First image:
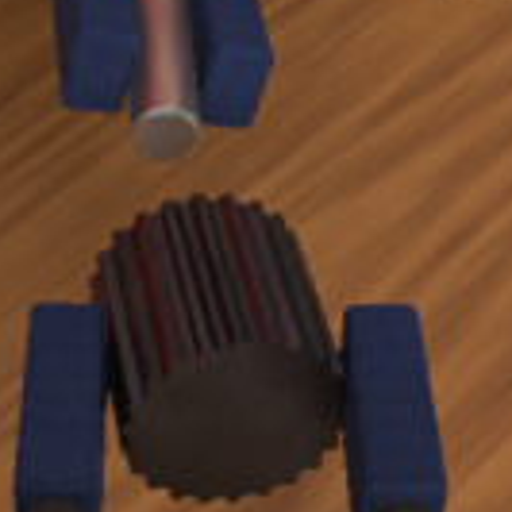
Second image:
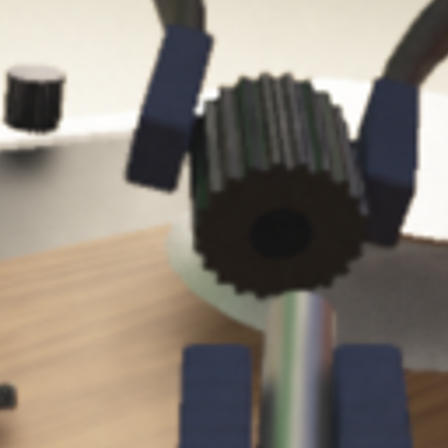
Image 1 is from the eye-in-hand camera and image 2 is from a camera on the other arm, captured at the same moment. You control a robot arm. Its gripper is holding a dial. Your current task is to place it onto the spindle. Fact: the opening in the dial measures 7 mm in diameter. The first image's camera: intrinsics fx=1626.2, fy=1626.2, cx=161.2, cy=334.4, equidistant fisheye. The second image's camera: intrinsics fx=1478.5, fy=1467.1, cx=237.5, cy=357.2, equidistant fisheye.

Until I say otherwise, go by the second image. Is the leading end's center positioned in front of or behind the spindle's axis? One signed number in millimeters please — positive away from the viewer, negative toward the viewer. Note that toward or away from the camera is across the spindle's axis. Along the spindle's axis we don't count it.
2.4
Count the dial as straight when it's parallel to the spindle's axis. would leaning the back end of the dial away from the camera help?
yes
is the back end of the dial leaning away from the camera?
no
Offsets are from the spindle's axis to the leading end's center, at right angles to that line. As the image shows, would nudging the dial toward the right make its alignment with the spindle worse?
No
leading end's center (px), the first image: (196, 277)
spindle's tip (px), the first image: (166, 137)
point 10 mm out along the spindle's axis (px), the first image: (170, 206)
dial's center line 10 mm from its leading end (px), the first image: (218, 356)
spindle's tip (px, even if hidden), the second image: (301, 315)
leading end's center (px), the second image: (281, 234)
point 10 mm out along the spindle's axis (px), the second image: (304, 254)
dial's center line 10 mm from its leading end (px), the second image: (274, 179)
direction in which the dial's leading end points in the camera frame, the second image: [0.06, 0.68, -0.73]
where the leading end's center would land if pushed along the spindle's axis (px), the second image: (274, 332)
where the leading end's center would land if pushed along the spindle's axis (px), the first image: (186, 160)
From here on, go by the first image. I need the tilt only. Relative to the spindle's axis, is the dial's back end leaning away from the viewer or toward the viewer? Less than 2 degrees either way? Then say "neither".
neither
